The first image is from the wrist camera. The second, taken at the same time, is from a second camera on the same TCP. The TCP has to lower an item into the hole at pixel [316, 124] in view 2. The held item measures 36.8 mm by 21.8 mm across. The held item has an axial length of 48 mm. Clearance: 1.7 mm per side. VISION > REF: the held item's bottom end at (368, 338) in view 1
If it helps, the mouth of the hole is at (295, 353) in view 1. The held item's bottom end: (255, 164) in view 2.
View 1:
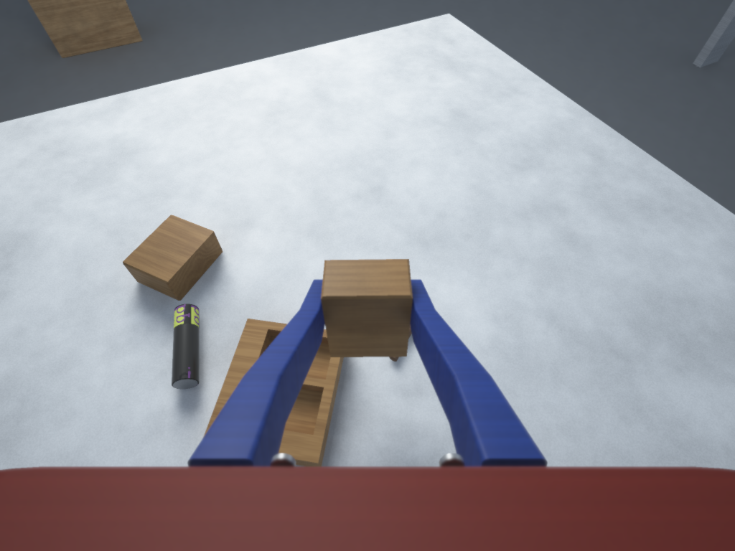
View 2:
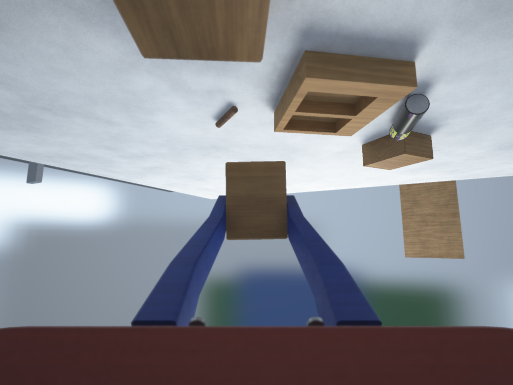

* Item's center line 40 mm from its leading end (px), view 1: (367, 288)
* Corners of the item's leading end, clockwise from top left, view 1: (335, 322), (402, 322), (404, 356), (332, 356)
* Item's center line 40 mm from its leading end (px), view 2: (256, 226)
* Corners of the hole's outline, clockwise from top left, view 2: (292, 114), (352, 118), (336, 132), (283, 129)
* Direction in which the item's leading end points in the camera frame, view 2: [-0.02, -1.00, 0.06]
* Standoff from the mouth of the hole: 29 mm
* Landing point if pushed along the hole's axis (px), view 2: (255, 121)
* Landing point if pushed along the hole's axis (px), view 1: (368, 362)
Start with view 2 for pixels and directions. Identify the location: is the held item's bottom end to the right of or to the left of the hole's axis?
Left
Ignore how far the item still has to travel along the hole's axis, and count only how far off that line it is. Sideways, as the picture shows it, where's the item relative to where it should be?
Too far left
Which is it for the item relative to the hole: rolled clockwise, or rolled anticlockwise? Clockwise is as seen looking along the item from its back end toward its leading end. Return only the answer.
Anticlockwise
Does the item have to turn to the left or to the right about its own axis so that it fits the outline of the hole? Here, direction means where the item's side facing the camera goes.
Right
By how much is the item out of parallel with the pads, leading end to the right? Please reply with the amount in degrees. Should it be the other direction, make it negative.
-1
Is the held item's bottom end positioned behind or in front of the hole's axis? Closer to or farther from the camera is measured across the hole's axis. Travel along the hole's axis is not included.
In front
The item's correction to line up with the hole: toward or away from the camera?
Away
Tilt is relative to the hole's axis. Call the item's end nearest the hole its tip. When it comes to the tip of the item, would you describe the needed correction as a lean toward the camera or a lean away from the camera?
Away
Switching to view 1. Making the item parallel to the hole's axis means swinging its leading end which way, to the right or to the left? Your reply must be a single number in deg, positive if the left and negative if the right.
0
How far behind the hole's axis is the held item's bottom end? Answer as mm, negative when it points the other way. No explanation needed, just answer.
-14
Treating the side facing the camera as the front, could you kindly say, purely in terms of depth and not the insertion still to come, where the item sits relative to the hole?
In front of it
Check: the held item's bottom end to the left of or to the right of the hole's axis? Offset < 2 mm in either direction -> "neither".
Right
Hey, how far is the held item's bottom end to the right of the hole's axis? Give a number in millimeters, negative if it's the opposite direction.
+39
